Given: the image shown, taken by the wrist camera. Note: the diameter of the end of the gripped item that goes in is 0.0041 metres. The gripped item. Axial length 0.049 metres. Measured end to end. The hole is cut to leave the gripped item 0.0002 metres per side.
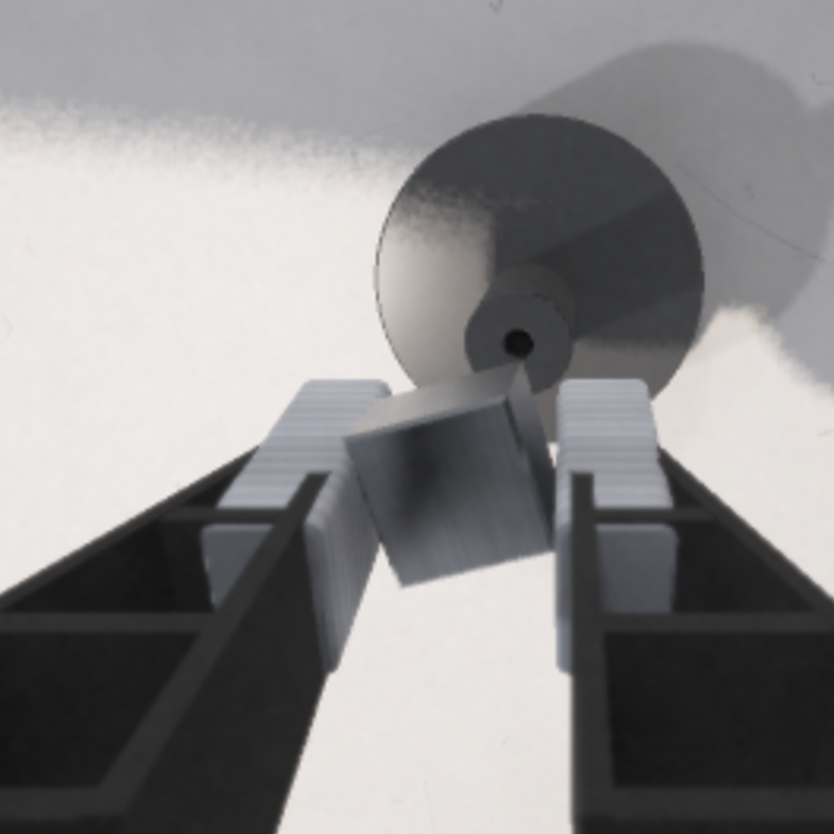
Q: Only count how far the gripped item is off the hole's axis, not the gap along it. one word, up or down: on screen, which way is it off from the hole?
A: down

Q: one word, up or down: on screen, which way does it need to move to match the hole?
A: up

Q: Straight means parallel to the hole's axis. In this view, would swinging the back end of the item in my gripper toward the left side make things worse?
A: Yes
